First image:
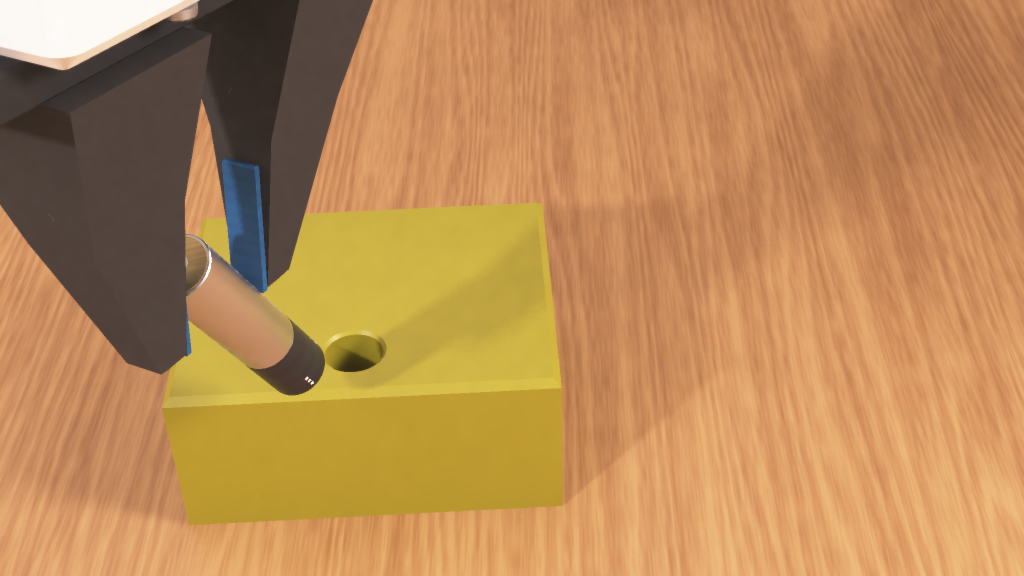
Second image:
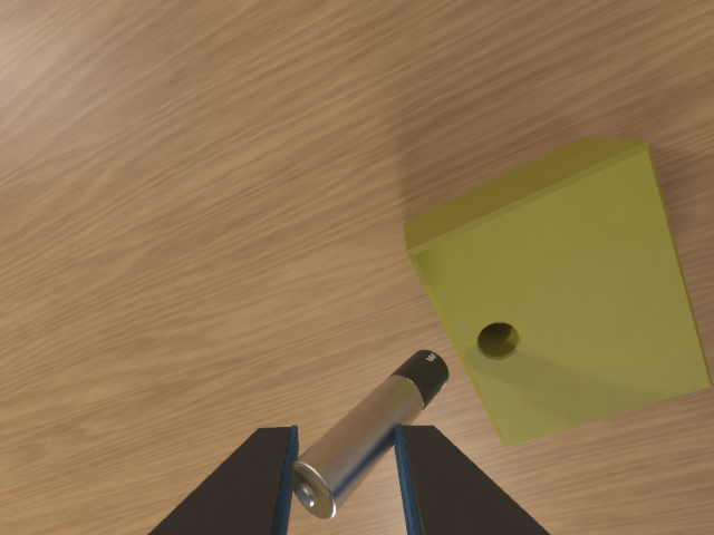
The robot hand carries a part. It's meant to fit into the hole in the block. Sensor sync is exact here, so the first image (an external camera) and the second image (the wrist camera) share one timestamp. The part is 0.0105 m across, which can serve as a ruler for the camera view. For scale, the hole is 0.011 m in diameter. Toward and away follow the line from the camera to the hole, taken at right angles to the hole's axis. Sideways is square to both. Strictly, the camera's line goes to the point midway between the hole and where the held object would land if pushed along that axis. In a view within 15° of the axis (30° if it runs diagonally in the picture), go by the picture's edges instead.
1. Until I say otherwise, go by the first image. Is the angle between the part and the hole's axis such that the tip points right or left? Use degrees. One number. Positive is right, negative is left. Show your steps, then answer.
Tip at [297, 367]
30 mm back along its center line: [220, 301]
If it were straight, that would be at [275, 225]
The difference has a component of 63.5 px left
At about 6.45 px/mm, that's 63.5 / 6.45 = 9.8 mm
Its rear end leans asin(9.8 / 30) = 19° that way, so its tip points right
So: 19
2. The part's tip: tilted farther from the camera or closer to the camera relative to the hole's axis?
Farther
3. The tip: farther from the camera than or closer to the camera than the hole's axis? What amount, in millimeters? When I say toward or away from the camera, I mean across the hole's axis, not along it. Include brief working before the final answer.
The first image: tip at [297, 367], hole at [353, 350]
The second image: tip at [430, 368], hole at [498, 341]
Let g be the gap along the axis, d the offset away from the first image's camera, and s the offset to the right in the first image
s ≈ -10.3 mm
In the first image it looks -1.6 mm out along the axis: 0.77 g + 0.64 d + 0.02 s = -1.6
In the second image it looks -18.0 mm across the axis (right is positive): 0.99 d + 0.12 s = -18.0
Solving: g = 12.3 mm, d = -16.9 mm
So: 16.9 mm closer
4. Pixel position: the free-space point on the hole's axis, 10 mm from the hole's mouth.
[348, 308]
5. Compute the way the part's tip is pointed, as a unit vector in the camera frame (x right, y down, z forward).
[0.27, 0.39, 0.88]
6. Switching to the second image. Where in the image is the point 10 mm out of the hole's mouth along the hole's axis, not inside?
[509, 362]
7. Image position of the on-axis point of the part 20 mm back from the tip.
[387, 411]
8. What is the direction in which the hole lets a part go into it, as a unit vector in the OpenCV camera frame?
[0.09, -0.36, 0.93]
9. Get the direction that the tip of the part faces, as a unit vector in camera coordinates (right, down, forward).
[0.60, -0.26, 0.75]
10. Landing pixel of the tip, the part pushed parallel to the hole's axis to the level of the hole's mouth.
[426, 342]
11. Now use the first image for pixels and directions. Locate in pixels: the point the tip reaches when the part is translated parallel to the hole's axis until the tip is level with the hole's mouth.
[305, 419]
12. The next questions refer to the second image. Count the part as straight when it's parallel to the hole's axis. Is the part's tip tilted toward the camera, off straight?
No.
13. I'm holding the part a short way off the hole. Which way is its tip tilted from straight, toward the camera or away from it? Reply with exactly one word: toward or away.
away
